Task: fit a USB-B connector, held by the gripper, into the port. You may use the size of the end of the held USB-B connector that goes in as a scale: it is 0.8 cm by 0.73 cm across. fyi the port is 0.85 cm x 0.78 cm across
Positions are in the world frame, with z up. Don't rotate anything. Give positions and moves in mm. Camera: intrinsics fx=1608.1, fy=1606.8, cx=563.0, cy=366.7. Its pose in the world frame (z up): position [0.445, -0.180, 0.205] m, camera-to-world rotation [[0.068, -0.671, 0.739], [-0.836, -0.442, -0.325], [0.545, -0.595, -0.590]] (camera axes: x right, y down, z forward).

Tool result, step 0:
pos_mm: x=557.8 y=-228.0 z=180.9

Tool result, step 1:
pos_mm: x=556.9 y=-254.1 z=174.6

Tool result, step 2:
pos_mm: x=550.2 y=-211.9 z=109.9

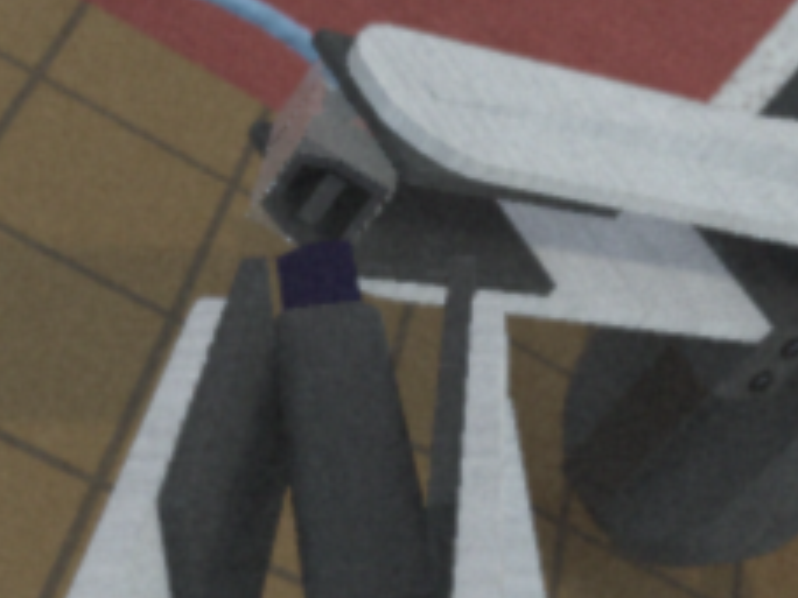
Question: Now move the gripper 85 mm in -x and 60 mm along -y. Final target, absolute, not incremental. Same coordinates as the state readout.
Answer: x=465.2 y=-271.9 z=109.9
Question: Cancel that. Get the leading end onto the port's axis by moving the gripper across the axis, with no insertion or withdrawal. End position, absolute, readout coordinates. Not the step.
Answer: x=550.3 y=-210.7 z=110.4
